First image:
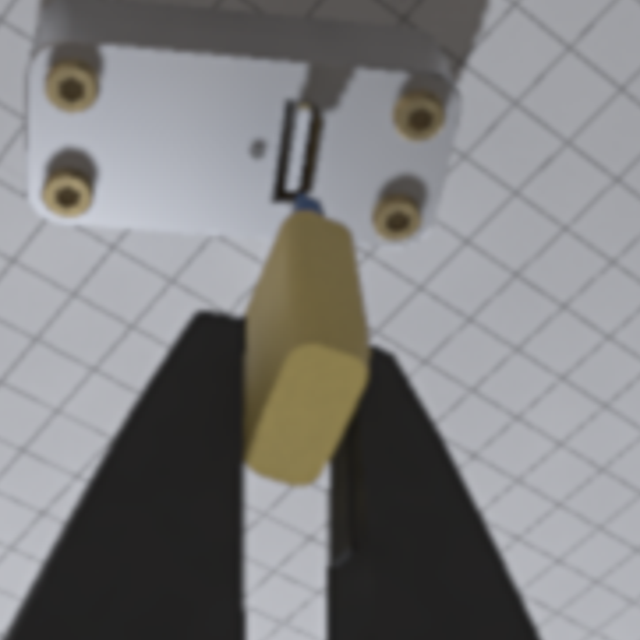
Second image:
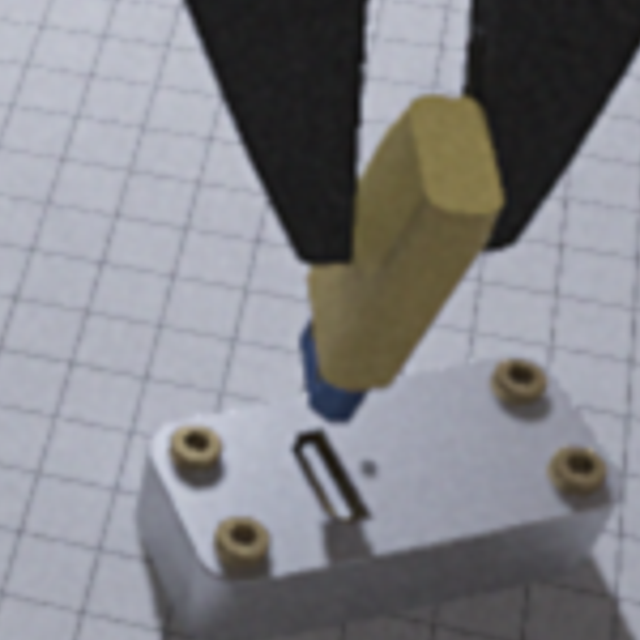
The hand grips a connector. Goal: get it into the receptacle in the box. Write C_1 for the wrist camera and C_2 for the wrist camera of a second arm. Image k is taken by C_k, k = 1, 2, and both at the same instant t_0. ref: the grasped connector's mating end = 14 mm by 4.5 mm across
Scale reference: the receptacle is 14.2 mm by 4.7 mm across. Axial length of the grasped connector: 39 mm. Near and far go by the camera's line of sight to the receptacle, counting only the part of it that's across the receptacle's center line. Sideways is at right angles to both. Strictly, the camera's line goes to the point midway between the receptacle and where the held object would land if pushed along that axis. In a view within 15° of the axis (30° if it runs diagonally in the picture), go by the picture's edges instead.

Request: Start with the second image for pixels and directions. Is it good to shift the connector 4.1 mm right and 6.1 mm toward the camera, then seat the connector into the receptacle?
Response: Not yet. Tilt the connector's tail end 9.1° left and 5.1° away from the camera, pivoting on its tip. Roll it 13.7° counterclockwise, as seen from its tail end. Then make that move, and slide it straight in.
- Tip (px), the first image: (295, 248)
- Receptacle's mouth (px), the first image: (298, 154)
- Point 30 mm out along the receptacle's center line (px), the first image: (321, 295)
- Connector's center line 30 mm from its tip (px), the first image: (302, 371)
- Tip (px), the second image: (321, 374)
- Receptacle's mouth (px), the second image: (327, 476)
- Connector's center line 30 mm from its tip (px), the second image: (420, 209)
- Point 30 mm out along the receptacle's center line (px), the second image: (386, 297)
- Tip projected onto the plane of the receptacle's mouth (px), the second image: (304, 431)
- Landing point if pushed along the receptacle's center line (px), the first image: (289, 204)
